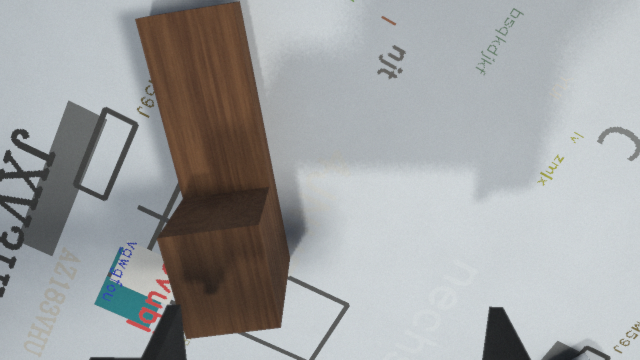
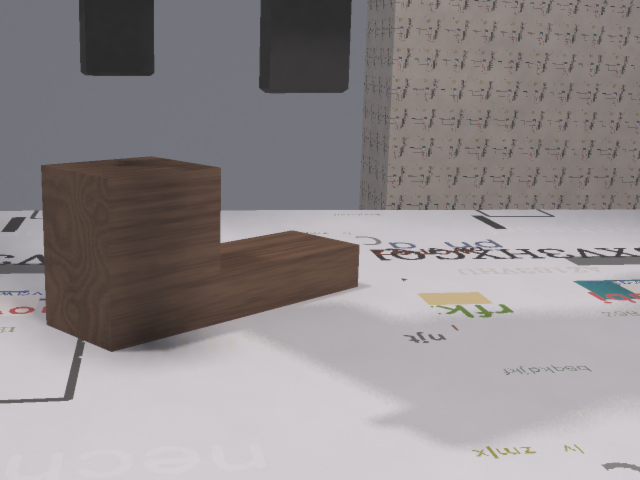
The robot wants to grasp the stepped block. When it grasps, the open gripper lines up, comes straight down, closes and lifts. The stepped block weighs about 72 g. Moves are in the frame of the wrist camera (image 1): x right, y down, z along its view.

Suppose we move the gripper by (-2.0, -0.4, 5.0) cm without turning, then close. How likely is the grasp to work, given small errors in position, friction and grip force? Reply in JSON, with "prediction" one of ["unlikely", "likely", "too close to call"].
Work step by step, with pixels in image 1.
Open fingertips: (166, 288) and (394, 290)
Their height above the table: 3.1 cm
Way in: clear.
The fingers overlap it by 2.0 cm from their tips.
Width at the pads: 4.0 cm
Once gripped, the pads press on it about 10° from head-on.
Weight: about 72 g
Center of mass: (225, 198), 3.5 cm horizontally from the middle of where it's gripped
The pads can hold that.
Answer: {"prediction": "likely"}

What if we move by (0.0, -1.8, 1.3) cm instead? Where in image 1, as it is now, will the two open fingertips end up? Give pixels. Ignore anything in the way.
(195, 269) and (471, 271)

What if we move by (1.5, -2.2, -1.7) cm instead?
(222, 273) and (557, 275)

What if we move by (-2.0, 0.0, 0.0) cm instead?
(121, 334) and (419, 337)

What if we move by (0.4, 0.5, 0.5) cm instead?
(202, 345) and (491, 348)

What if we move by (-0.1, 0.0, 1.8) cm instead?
(195, 319) and (463, 321)

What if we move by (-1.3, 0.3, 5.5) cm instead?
(187, 303) and (410, 305)
